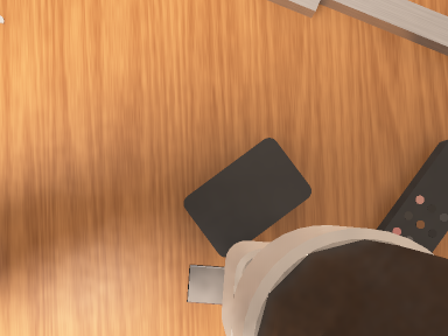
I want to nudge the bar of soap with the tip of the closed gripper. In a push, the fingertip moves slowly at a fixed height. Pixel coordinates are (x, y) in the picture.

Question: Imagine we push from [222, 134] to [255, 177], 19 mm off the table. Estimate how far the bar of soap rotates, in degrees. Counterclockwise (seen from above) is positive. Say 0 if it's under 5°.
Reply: -23
